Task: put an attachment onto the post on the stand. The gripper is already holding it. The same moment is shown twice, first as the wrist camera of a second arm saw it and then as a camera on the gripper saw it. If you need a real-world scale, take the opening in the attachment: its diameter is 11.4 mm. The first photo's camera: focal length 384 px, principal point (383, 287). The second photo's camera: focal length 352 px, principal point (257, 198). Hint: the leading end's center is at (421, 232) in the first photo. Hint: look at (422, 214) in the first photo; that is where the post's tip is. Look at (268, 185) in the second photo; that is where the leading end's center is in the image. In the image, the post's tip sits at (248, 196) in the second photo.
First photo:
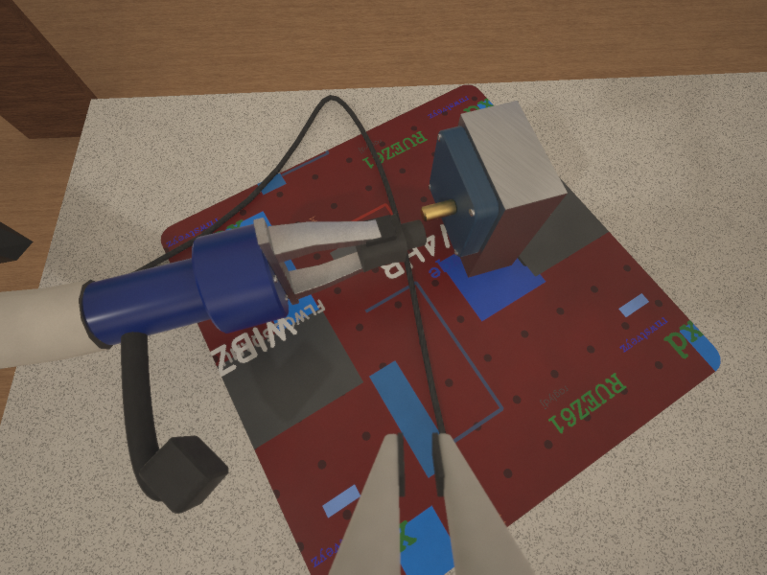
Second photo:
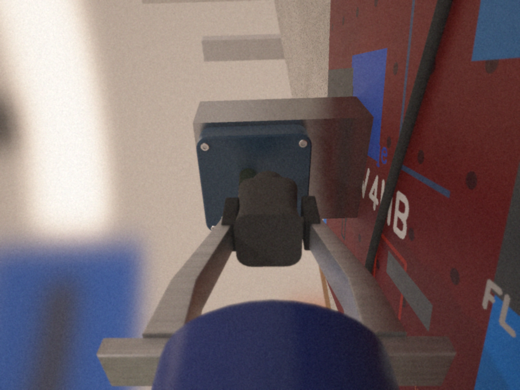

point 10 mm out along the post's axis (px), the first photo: (408, 218)
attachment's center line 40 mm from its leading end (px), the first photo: (367, 246)
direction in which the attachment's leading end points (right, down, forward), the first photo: [0.95, -0.26, 0.14]
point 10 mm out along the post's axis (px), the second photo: (248, 206)
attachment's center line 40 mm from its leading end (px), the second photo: (268, 232)
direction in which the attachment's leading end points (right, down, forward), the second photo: [0.02, -0.54, 0.84]
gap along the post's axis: 1.8 mm
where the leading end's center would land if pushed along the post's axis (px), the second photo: (267, 183)
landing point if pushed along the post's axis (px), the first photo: (424, 231)

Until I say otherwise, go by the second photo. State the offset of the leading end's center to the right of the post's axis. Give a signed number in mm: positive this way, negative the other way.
11.1

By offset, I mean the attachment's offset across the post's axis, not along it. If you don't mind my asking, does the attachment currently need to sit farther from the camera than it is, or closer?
farther

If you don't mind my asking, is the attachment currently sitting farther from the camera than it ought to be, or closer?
closer

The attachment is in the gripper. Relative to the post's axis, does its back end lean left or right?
left

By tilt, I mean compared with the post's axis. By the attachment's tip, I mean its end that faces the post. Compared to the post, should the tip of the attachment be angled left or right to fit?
Left.
